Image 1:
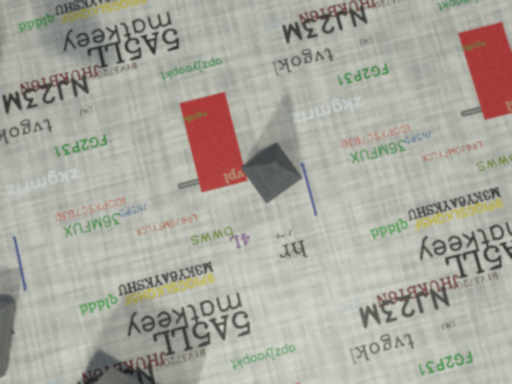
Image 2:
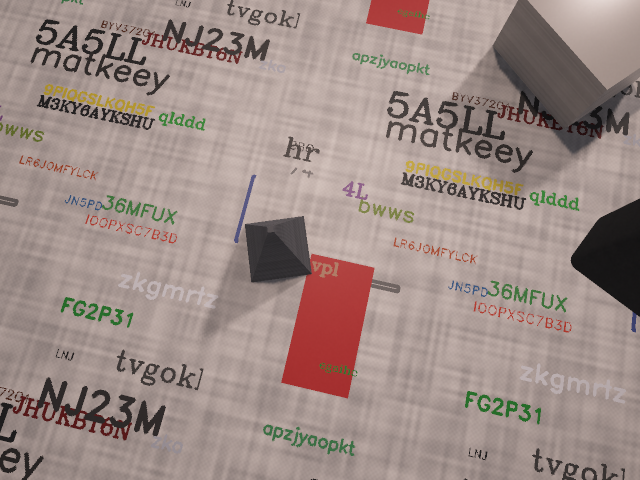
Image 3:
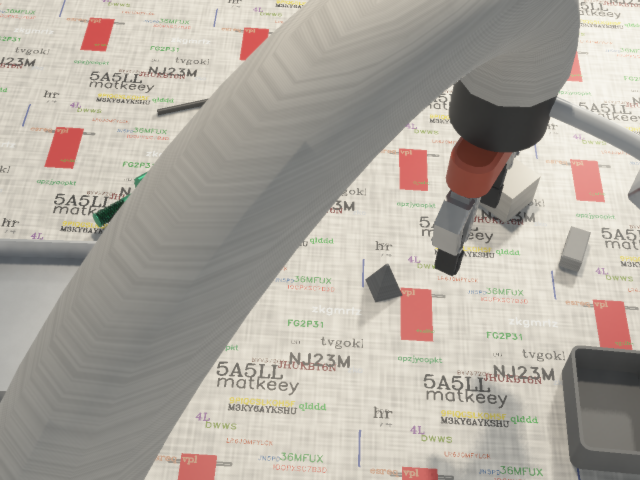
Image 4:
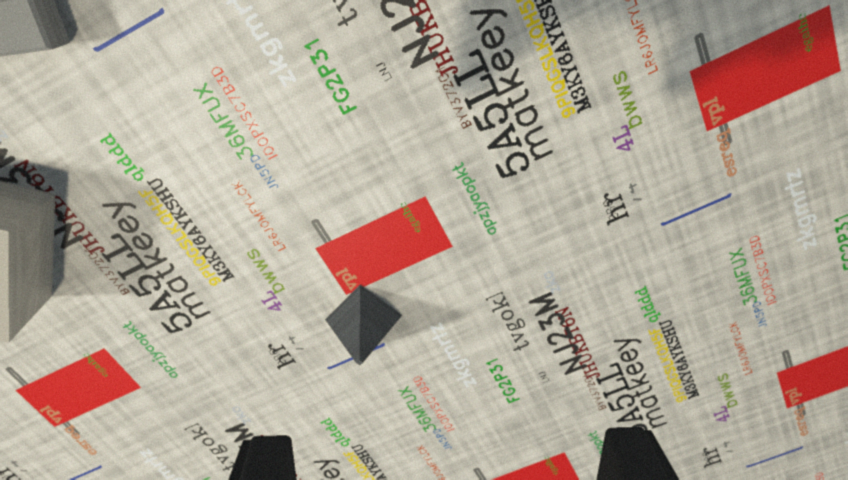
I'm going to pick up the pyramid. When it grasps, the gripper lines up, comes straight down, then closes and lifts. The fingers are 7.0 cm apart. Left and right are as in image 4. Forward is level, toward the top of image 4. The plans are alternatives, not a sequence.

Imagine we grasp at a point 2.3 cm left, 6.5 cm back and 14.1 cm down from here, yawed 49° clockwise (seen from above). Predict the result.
It's held firmly, and lifts cleanly.

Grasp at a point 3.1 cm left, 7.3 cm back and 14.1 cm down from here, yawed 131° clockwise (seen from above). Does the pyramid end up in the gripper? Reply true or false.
true

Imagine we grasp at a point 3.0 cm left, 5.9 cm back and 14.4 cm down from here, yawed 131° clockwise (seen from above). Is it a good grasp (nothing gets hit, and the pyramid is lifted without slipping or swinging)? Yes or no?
Yes

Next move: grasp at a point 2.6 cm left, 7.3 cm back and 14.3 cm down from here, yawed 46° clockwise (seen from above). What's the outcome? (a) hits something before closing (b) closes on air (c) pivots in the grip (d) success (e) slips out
d

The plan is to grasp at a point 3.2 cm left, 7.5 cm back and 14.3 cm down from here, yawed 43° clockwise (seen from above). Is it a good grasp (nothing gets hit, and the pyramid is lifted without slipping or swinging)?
Yes.

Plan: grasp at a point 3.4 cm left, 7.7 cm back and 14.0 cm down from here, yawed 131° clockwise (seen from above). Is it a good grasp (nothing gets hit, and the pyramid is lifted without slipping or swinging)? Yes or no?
Yes
